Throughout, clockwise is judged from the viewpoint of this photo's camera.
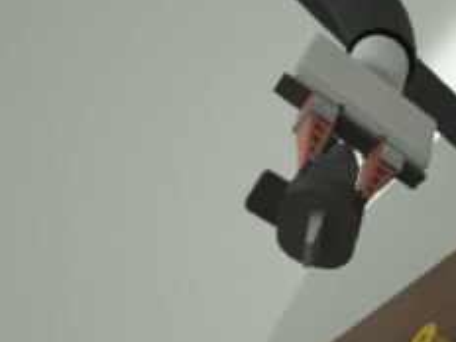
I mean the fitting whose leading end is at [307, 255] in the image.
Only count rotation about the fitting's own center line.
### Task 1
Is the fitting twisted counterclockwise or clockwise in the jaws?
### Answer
counterclockwise

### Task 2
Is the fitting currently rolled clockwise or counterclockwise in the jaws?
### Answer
counterclockwise
